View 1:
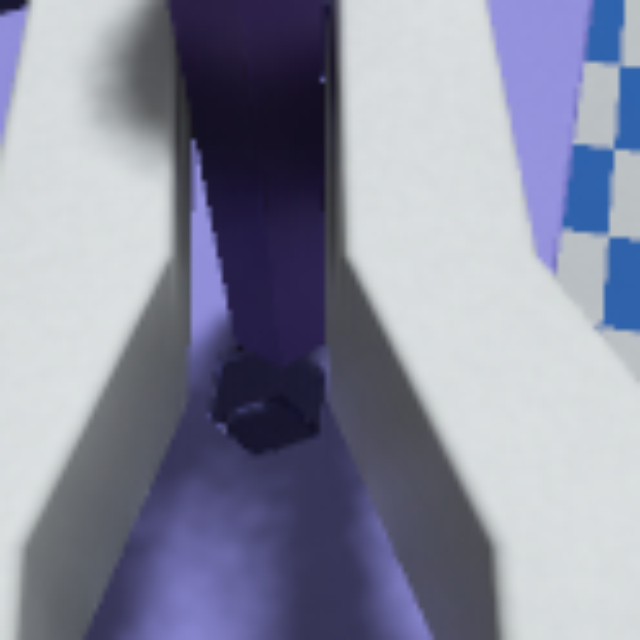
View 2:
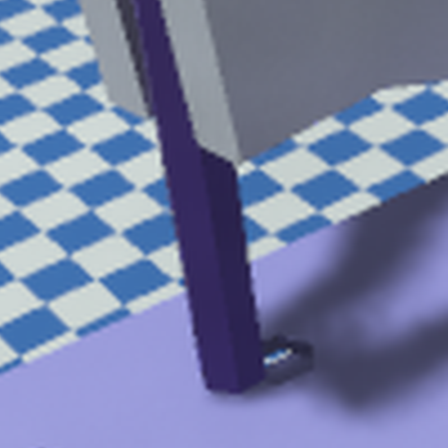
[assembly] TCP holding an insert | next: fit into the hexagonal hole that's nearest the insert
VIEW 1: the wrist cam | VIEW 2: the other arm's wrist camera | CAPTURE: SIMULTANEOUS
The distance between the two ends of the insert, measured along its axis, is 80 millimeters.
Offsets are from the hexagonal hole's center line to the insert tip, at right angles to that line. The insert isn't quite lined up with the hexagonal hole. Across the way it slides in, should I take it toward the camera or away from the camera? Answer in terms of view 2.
away

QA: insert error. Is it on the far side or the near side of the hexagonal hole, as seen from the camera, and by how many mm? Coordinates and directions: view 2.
Near side, 2.4 mm

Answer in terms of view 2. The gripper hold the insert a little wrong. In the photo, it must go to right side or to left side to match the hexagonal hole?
Right side

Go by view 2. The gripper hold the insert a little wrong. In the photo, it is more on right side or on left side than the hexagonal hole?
Left side

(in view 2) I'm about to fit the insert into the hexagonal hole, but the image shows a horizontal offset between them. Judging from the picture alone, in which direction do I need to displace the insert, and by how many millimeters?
Right, 5.6 mm.

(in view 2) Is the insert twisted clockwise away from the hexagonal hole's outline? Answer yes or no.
No

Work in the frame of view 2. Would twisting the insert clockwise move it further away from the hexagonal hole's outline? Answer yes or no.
No

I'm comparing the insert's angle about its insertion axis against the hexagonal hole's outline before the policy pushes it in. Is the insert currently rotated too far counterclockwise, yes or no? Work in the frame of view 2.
Yes.

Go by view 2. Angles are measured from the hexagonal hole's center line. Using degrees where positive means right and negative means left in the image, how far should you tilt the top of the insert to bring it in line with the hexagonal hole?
-3°

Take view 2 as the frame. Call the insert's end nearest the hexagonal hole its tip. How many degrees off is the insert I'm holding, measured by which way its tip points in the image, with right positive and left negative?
-3°

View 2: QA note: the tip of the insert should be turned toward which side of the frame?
Right
